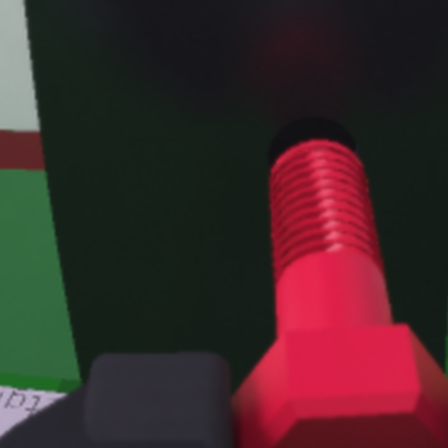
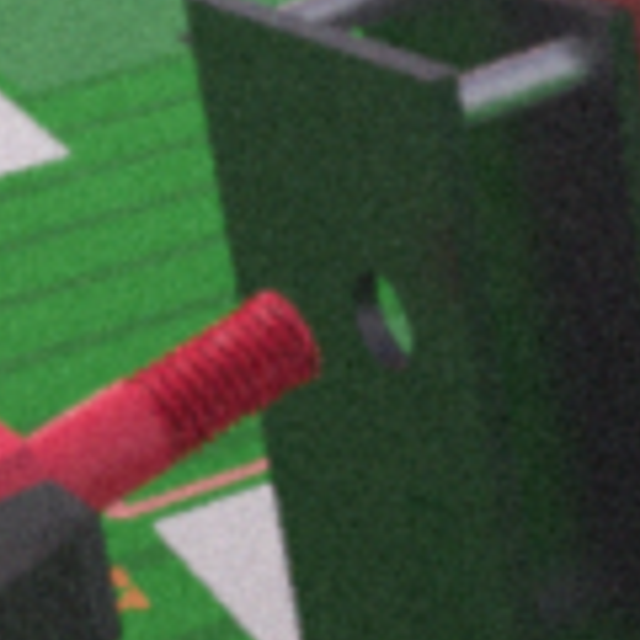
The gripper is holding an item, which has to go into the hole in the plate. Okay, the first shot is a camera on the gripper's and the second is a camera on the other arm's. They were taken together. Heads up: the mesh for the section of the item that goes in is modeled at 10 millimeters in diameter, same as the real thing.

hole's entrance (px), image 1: (313, 159)
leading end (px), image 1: (317, 177)
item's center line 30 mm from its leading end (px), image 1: (343, 400)
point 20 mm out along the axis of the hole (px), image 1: (324, 246)
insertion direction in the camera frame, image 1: [-0.07, -0.33, 0.94]
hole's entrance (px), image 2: (381, 321)
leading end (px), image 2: (290, 333)
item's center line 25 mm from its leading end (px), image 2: (76, 468)
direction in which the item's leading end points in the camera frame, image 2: [0.74, -0.46, 0.49]
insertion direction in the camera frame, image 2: [0.78, -0.29, 0.55]
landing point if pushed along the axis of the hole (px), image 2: (377, 298)
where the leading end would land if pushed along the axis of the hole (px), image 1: (311, 138)
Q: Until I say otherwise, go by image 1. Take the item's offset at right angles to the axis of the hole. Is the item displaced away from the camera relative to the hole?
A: No
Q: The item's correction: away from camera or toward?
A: Away from the camera.
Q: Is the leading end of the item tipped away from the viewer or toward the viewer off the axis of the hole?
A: toward
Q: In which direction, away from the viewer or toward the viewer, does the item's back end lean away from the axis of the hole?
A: away
